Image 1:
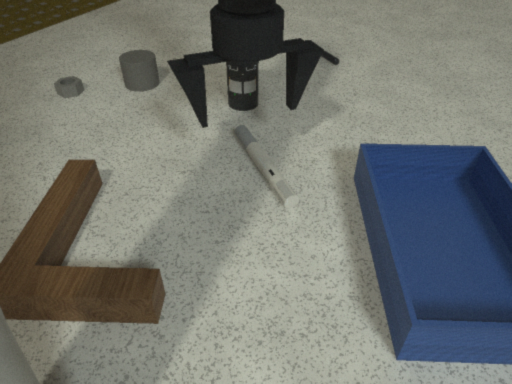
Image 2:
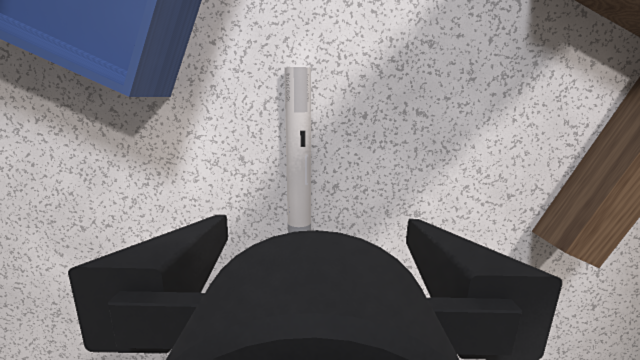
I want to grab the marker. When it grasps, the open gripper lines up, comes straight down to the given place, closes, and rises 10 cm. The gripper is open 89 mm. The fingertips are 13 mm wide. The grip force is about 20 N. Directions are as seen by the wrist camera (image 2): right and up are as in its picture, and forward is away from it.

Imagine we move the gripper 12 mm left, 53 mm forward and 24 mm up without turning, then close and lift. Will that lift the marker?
Yes.

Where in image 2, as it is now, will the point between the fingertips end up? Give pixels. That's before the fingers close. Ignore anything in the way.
(300, 180)
